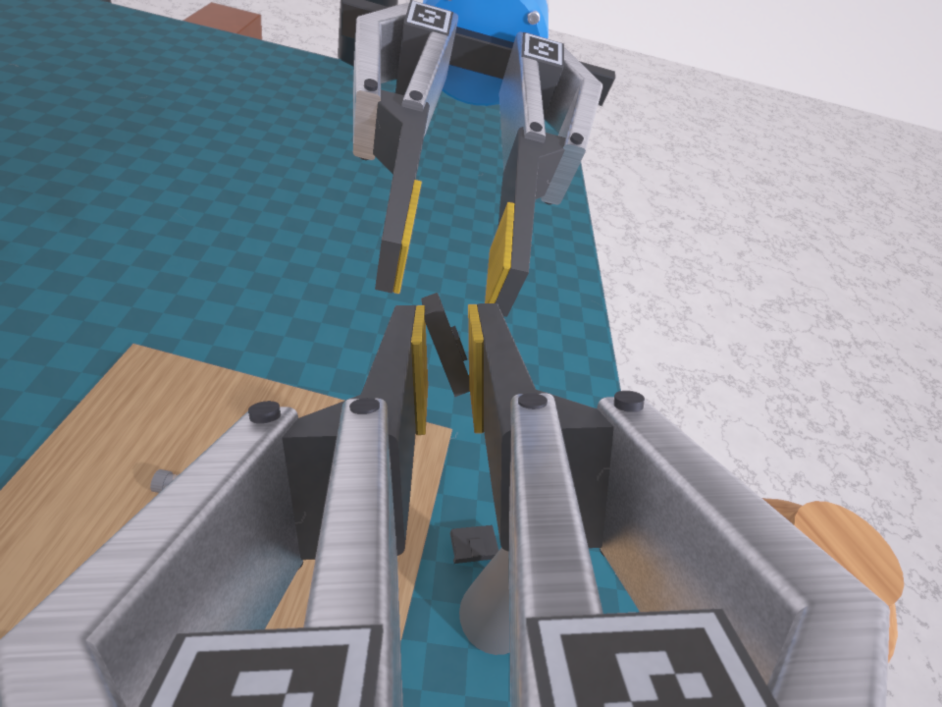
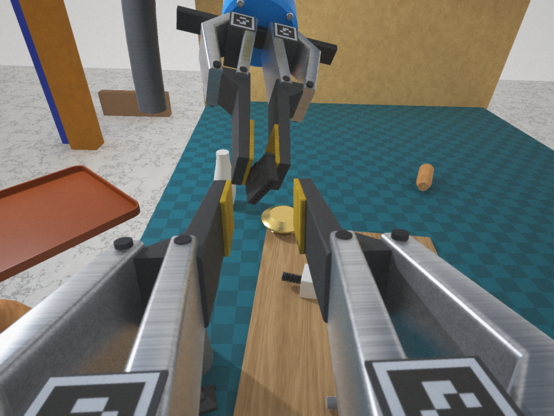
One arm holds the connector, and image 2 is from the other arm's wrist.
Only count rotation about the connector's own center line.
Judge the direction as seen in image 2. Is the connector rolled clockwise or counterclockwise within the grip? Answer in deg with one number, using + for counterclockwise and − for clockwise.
-18
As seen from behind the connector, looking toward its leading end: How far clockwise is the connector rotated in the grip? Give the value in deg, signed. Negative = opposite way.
-18
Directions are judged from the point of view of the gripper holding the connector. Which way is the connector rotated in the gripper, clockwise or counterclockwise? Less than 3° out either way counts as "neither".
counterclockwise
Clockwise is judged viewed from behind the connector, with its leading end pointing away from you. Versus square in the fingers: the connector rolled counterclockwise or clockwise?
counterclockwise
